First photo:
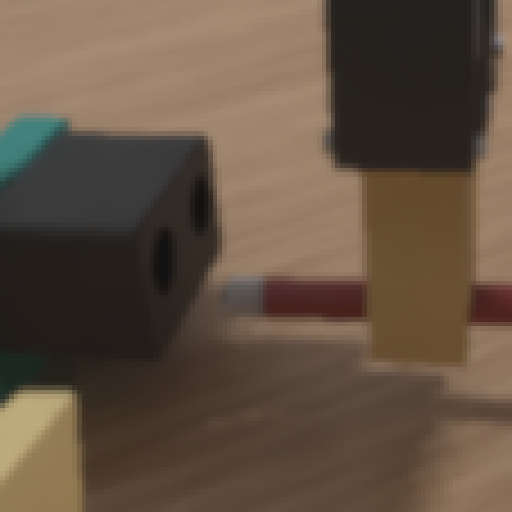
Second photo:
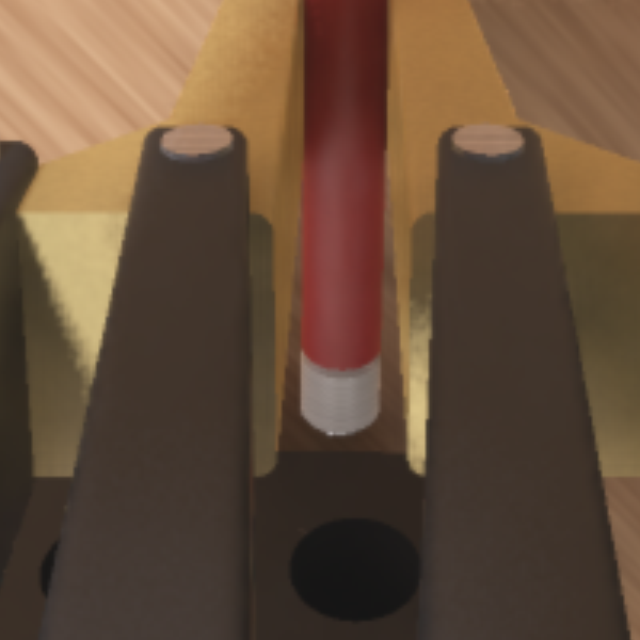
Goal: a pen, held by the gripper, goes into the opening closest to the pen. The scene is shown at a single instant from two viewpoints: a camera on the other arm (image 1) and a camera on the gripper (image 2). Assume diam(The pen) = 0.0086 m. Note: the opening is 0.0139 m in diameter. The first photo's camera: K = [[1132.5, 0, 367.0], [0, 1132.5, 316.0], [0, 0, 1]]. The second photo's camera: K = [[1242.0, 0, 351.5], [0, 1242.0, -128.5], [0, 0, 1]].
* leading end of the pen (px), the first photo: [227, 296]
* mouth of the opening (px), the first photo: [164, 260]
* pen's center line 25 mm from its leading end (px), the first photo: [346, 300]
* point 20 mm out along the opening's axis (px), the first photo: [260, 264]
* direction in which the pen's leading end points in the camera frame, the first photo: [-0.98, -0.03, 0.18]
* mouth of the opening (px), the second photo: [355, 567]
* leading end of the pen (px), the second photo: [340, 413]
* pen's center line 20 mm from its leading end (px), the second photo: [342, 251]
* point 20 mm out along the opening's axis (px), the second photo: [356, 400]
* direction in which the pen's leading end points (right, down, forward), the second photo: [-0.02, 0.96, 0.26]
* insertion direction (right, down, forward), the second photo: [0.00, 0.97, 0.24]
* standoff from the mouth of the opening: 12 mm
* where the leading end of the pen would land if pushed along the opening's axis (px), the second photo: [339, 505]
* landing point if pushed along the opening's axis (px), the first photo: [172, 294]
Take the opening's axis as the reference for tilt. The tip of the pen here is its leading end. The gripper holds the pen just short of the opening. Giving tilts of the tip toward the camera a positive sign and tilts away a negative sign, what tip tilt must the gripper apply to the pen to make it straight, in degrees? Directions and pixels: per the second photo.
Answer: +2°
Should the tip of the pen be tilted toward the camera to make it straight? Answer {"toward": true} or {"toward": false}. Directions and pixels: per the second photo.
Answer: {"toward": true}
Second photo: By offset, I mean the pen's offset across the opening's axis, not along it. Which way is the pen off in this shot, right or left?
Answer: It's off to the left.
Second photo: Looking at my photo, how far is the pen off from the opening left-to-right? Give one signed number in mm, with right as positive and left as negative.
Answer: -2 mm
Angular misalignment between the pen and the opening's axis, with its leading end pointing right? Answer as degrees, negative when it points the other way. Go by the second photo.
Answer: -1
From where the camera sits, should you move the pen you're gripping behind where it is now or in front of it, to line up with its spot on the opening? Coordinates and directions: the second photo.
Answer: In front
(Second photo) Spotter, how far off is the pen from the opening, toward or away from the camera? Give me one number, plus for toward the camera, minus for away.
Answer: -9 mm
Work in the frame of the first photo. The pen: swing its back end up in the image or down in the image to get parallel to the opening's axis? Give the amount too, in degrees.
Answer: 1° down
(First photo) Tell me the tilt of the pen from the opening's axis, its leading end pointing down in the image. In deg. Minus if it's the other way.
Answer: 1
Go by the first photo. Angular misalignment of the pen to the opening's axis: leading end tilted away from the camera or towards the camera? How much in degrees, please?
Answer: 1° away
